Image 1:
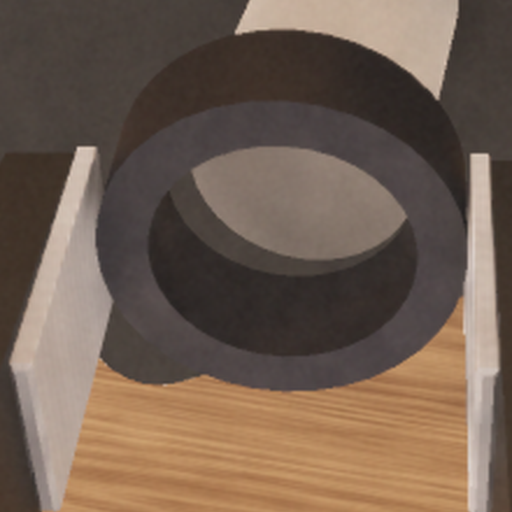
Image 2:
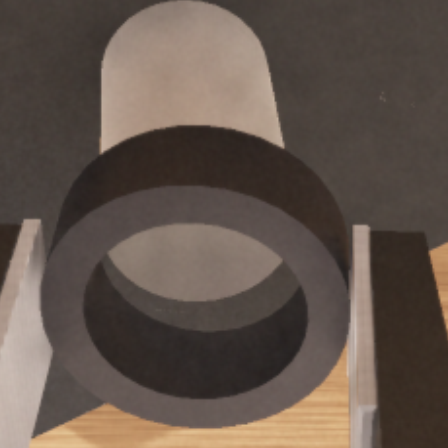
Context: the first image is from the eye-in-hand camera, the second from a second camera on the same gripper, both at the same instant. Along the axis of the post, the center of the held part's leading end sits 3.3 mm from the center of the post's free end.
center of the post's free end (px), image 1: [303, 168]
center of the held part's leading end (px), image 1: [293, 178]
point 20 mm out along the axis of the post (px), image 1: [257, 304]
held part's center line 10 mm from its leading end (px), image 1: [284, 246]
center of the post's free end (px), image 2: [199, 224]
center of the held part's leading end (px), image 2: [204, 250]
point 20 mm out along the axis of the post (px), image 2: [210, 340]
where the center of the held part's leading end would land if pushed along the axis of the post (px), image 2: [202, 232]
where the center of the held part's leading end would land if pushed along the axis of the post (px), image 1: [300, 158]
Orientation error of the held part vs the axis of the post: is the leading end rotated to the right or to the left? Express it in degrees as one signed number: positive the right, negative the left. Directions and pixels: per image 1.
-7
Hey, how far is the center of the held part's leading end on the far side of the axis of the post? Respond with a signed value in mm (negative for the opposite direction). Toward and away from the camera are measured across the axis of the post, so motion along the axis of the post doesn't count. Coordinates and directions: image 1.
-1.0
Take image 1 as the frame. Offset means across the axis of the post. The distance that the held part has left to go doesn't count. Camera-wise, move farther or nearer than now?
Farther
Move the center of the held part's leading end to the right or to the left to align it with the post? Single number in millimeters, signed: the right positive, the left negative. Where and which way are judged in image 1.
0.6
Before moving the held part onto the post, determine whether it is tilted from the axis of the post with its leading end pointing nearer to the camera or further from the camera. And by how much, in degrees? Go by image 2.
further, 1°
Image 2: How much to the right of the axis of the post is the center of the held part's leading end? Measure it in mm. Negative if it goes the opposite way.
0.2
